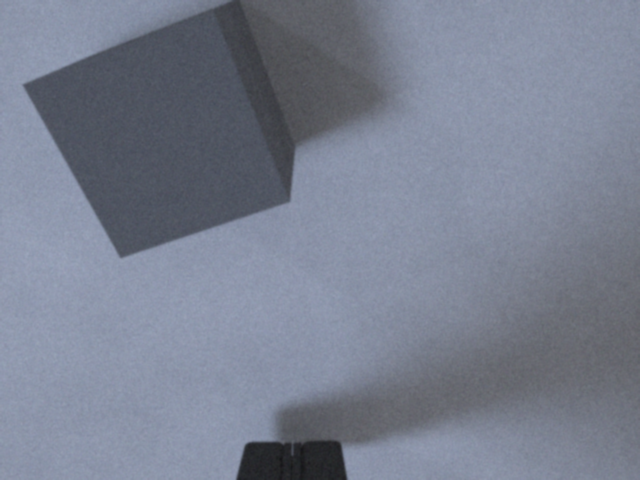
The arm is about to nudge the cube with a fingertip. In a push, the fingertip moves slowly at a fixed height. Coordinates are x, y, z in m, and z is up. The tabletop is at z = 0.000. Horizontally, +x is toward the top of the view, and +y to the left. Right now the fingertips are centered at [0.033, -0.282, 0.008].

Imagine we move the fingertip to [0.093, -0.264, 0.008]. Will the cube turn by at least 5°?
Yes.
